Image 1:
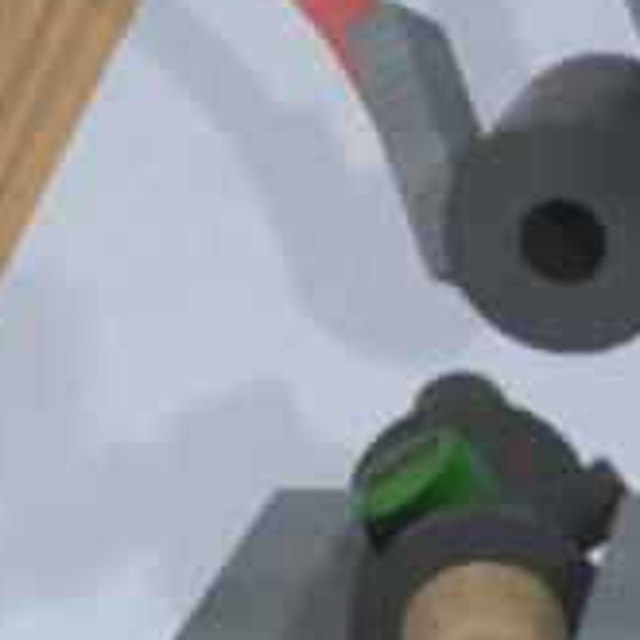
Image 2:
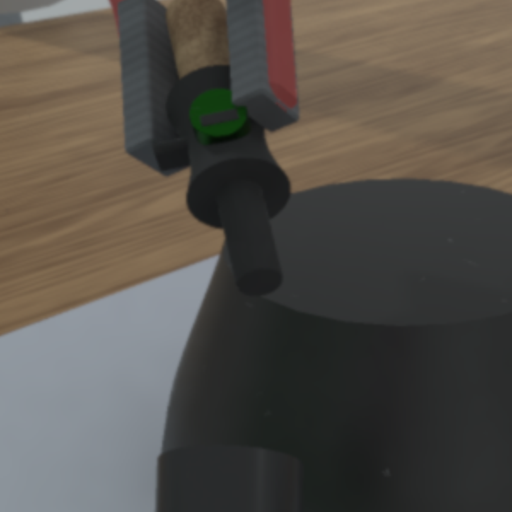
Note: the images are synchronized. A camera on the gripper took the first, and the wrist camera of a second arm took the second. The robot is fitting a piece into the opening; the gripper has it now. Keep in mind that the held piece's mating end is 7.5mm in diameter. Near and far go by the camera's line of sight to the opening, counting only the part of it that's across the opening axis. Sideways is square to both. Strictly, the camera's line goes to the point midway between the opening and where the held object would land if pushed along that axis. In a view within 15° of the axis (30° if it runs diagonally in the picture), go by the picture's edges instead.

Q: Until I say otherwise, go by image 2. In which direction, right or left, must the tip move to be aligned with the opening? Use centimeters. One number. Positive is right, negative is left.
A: -0.37

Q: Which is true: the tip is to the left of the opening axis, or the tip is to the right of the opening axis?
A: Right

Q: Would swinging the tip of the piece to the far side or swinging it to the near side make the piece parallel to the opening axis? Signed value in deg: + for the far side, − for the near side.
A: 10.9

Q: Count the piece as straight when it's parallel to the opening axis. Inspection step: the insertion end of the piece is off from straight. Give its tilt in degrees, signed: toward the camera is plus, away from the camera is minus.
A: 10.9°

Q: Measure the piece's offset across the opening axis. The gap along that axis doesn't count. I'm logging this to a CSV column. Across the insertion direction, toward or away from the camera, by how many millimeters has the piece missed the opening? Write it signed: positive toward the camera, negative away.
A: -1.5

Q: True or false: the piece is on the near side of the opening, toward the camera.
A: False

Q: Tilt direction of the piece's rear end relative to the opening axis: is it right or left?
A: Left

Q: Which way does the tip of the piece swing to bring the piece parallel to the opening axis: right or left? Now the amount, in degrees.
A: Left, 12.6 deg
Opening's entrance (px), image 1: [562, 241]
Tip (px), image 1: [460, 413]
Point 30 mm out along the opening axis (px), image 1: [480, 374]
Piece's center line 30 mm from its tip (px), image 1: [480, 599]
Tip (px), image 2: [260, 282]
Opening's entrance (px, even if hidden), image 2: [231, 464]
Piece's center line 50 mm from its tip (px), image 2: [200, 34]
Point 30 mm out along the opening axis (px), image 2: [236, 274]
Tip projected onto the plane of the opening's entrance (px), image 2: [255, 467]
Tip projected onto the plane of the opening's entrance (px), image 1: [544, 278]

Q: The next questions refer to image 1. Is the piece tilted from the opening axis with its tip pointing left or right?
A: Left

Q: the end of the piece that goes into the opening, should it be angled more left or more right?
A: right
